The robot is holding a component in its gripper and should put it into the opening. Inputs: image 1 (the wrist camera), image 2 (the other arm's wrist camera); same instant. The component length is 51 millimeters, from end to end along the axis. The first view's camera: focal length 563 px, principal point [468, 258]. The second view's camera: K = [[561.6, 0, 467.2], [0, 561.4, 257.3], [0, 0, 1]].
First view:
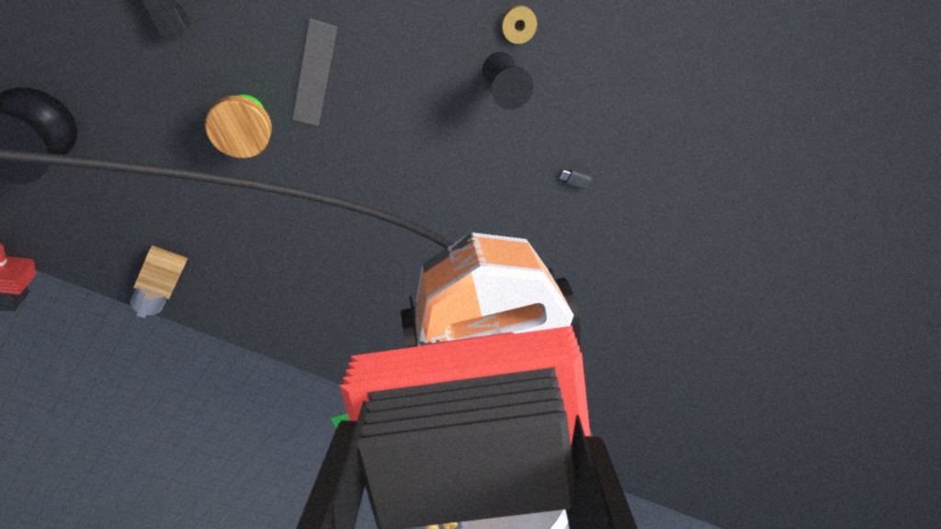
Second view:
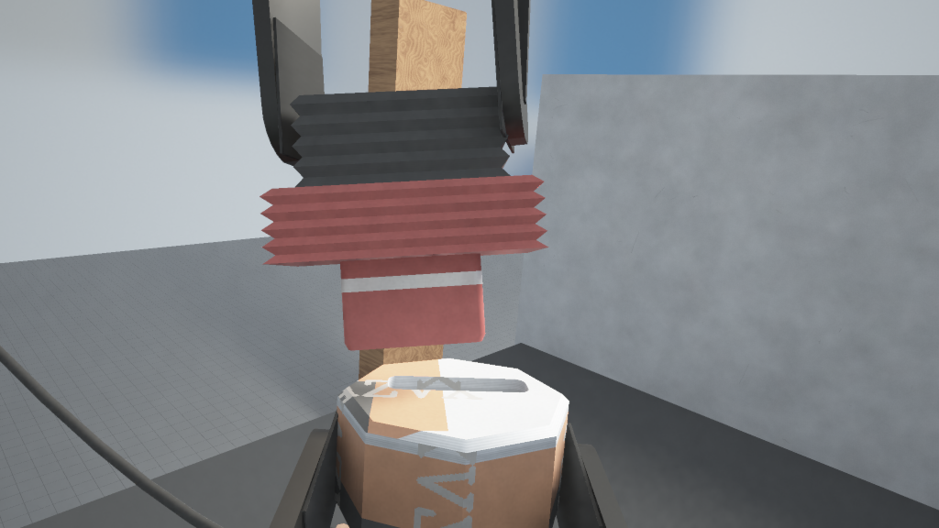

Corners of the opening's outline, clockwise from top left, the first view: [443, 325], [544, 300], [548, 323], [450, 347]

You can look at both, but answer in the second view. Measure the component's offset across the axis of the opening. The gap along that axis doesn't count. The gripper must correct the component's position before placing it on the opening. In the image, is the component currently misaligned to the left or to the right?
To the left
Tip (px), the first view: [468, 349]
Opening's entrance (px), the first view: [496, 324]
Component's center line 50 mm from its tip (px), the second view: [402, 112]

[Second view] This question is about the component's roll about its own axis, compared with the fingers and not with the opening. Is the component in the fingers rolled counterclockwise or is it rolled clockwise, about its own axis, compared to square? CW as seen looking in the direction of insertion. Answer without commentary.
Counterclockwise
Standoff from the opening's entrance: 8.5 mm
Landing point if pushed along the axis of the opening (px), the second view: [414, 382]

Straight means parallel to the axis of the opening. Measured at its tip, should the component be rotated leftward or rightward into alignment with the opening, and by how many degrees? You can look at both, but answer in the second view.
Leftward, 7°
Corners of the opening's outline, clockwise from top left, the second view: [388, 375], [523, 379], [531, 392], [387, 388]
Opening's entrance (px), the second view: [458, 383]

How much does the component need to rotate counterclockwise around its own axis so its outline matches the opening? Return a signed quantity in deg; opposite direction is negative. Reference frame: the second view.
3
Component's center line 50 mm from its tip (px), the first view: [467, 474]
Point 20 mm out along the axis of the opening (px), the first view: [510, 367]
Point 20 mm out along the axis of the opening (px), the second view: [464, 293]

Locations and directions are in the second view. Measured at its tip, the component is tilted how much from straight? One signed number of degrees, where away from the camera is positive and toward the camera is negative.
-9°
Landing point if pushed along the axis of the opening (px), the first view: [465, 331]
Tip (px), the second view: [416, 344]

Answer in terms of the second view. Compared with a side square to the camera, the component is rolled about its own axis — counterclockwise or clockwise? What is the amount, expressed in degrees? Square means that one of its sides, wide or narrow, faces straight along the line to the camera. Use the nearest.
Clockwise, 3°
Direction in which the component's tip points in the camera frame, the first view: [0.01, -0.35, 0.94]

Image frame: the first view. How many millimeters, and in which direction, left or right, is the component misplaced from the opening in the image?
9.6 mm, left
